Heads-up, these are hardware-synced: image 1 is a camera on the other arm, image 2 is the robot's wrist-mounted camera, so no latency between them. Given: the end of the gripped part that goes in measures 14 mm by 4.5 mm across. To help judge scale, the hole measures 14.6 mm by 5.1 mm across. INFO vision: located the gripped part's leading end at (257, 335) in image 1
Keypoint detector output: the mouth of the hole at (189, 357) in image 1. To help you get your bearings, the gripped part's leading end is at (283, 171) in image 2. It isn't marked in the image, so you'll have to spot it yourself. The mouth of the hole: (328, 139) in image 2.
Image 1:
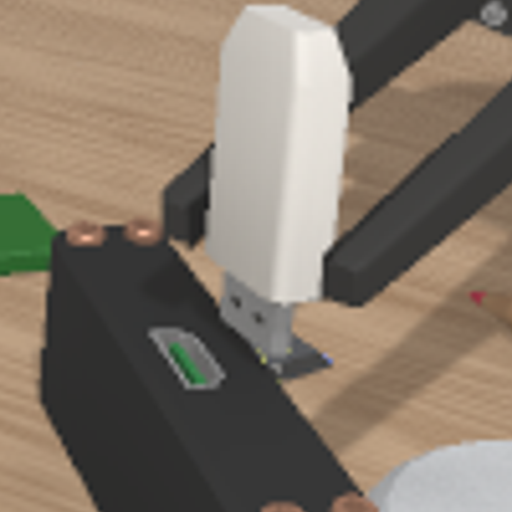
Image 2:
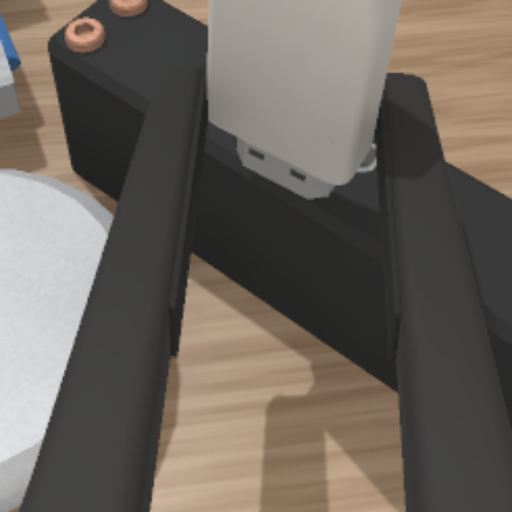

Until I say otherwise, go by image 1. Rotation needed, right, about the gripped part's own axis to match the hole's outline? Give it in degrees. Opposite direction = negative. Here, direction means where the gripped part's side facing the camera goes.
-8

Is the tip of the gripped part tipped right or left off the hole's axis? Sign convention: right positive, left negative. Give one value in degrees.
2

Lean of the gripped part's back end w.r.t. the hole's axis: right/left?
Left

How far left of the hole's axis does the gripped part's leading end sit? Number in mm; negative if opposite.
-9.0

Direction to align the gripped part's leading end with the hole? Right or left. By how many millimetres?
Left, 9.0 mm

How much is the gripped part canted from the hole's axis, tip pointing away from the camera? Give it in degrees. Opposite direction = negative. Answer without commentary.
-4

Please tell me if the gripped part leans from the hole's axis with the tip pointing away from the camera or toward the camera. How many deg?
Toward, 4 deg

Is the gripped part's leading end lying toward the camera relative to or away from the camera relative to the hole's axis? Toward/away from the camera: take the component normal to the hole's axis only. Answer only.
Away

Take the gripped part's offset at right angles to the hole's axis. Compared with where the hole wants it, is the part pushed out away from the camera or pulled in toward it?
Pushed out
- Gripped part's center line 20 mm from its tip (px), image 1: (272, 200)
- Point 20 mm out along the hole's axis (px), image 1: (206, 226)
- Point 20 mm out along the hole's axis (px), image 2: (333, 40)
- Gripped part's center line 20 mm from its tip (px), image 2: (294, 76)
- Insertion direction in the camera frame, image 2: [-0.03, 0.72, 0.69]
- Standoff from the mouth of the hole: 2.8 mm
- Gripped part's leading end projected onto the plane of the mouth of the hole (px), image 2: (283, 184)
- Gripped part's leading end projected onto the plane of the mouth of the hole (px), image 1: (255, 353)
